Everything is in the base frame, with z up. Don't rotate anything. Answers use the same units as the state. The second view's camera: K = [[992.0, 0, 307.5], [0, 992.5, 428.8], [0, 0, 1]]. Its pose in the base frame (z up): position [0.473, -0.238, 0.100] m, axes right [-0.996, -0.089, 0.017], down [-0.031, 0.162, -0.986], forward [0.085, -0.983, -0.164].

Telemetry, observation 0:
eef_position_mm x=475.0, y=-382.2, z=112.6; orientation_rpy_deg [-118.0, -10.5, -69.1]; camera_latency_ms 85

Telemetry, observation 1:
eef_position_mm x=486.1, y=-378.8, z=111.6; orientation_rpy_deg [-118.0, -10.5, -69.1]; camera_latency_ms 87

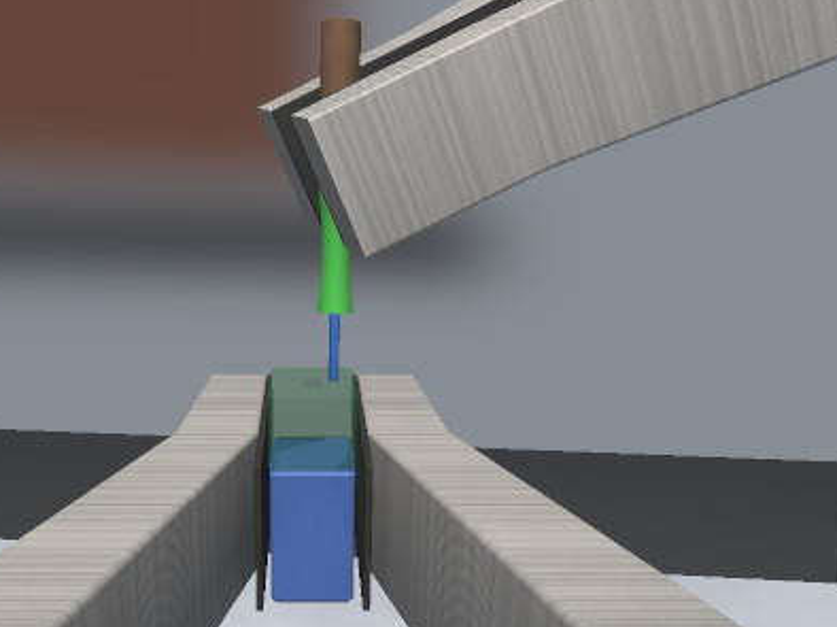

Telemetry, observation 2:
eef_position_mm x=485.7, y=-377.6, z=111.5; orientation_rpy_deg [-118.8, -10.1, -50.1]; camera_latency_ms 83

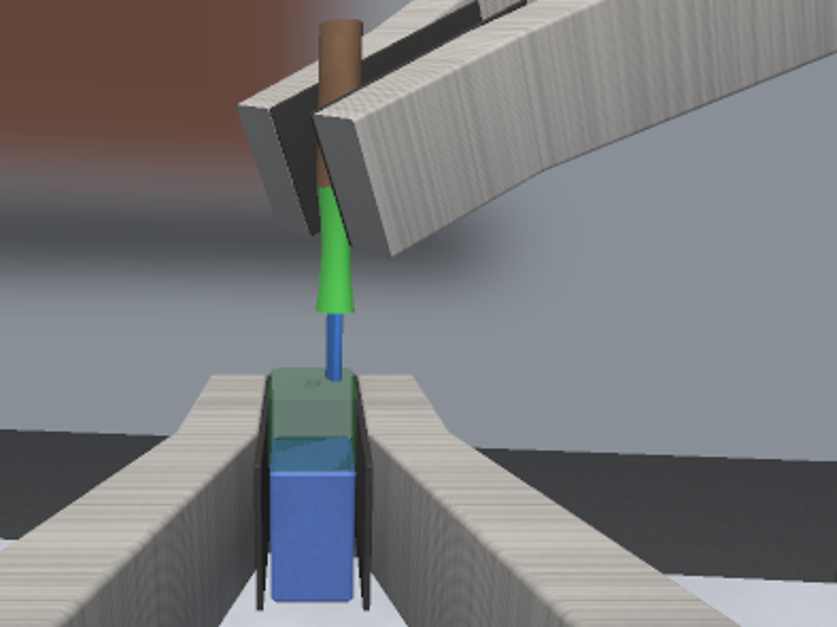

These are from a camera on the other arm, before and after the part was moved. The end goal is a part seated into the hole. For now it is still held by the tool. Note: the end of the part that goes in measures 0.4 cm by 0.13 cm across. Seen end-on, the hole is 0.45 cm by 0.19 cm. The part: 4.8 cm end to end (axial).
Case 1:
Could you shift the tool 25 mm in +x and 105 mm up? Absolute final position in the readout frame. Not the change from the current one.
x=510.7, y=-377.6, z=216.5
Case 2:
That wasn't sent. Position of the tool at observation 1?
x=486.1, y=-378.8, z=111.6
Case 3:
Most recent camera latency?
83 ms
